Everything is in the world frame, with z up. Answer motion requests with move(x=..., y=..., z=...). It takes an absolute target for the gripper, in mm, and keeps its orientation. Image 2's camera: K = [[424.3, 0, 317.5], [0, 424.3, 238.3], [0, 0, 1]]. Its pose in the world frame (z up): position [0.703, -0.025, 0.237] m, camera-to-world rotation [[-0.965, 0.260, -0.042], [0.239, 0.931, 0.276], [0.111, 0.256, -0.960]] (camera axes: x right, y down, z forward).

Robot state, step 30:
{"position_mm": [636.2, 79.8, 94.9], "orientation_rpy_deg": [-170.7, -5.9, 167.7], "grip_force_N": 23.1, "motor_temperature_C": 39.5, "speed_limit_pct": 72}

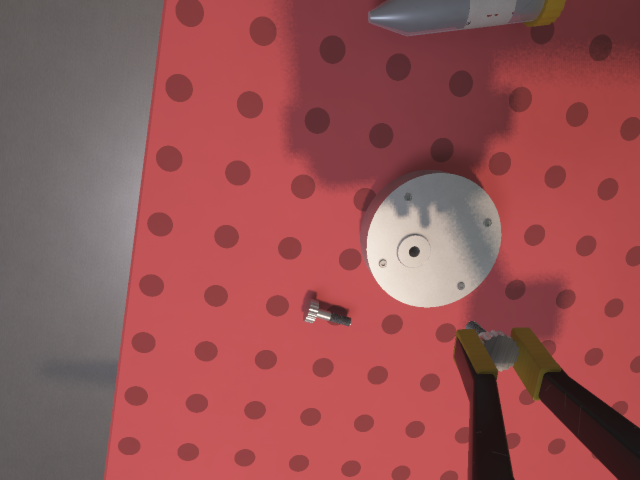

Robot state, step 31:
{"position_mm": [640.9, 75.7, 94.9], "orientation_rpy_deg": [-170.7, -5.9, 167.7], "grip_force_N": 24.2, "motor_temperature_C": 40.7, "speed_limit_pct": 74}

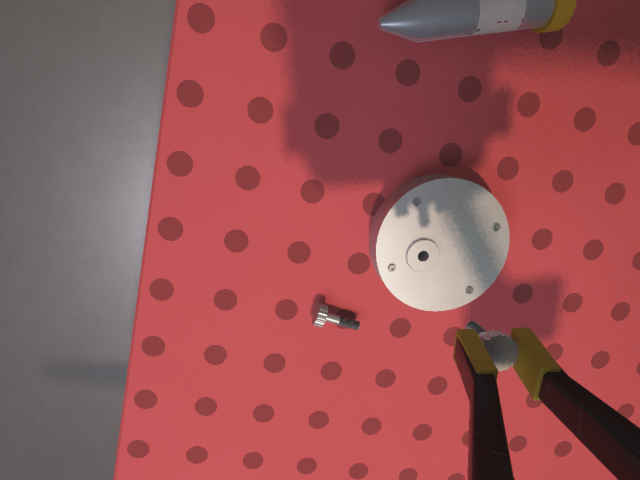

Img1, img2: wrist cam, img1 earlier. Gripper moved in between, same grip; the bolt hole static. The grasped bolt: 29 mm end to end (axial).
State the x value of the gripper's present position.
640.9
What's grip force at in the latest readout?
24.2 N
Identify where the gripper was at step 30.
[636.2, 79.8, 94.9]
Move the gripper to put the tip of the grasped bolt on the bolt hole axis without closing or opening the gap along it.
move(x=637.4, y=63.7, z=94.9)
